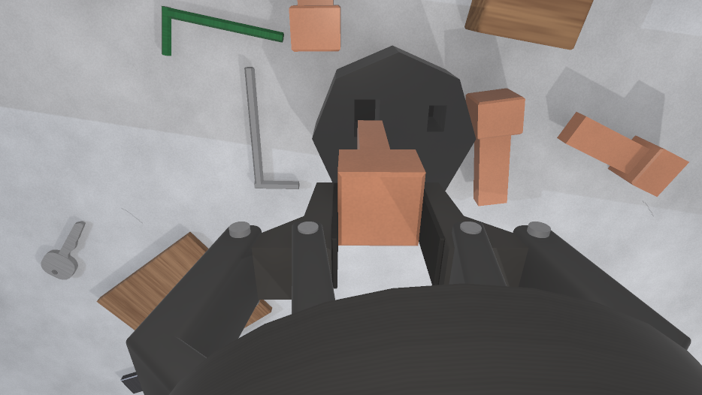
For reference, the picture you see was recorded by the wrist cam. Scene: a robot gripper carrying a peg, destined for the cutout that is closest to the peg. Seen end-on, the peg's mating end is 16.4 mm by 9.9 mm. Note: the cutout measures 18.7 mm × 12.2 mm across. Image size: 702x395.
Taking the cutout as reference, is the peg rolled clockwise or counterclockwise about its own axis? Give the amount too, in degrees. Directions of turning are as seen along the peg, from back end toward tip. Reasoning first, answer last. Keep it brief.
Across its tip, its midline runs from [357, 139] to [381, 139]
Matched to the cutout, that would run from [357, 139] to [381, 139]
So it's rolled about 0°
So: 0°

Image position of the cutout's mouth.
[366, 118]

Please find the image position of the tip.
[369, 139]

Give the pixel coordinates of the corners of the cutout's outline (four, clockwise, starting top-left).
[354, 99], [379, 99], [378, 137], [354, 136]

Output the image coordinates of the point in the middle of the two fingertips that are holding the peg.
[376, 204]

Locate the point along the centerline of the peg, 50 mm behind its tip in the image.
[377, 192]

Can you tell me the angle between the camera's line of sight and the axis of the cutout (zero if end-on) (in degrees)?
16°

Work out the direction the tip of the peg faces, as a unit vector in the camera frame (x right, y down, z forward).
[0.01, -0.45, 0.89]

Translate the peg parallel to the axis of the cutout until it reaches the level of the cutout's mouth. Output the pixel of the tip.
[365, 118]
